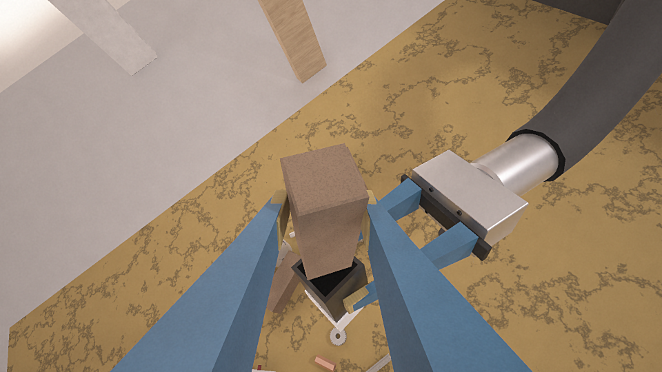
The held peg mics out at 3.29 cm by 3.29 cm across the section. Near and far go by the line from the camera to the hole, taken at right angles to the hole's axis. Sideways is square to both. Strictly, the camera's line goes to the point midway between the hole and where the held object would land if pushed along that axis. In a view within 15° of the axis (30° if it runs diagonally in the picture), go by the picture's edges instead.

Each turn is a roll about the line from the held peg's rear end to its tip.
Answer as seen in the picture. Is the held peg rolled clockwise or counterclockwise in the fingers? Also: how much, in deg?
counterclockwise, 18°
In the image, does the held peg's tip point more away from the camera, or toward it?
away
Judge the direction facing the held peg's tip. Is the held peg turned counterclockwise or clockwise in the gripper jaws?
clockwise
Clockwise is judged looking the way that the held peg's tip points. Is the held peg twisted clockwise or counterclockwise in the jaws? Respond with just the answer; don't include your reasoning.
counterclockwise
